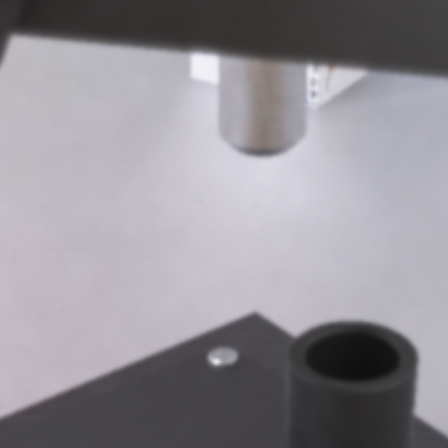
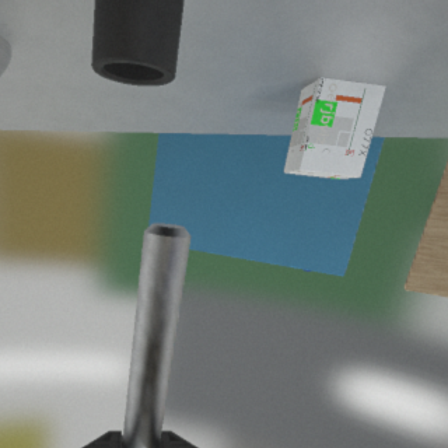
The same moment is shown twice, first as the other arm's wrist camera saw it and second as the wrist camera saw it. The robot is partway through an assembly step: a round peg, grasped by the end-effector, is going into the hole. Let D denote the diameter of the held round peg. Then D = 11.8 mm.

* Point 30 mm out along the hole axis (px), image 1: (360, 165)
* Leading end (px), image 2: (168, 225)

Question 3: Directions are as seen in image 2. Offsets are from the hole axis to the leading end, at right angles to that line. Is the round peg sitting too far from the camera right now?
No
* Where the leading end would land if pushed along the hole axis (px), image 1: (262, 348)
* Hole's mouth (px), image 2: (133, 74)
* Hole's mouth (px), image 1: (352, 353)
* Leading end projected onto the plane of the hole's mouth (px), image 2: (187, 73)
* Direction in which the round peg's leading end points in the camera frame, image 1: [0.00, 0.81, 0.59]

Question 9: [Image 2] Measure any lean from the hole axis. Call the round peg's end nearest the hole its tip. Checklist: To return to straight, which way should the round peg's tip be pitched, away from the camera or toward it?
The tip should be pitched 2° away from the camera.

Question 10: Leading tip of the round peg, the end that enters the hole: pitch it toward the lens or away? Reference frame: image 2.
Away
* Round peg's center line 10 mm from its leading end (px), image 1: (263, 72)
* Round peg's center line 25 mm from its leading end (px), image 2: (156, 319)
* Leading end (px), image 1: (261, 145)
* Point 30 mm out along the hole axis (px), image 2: (122, 209)
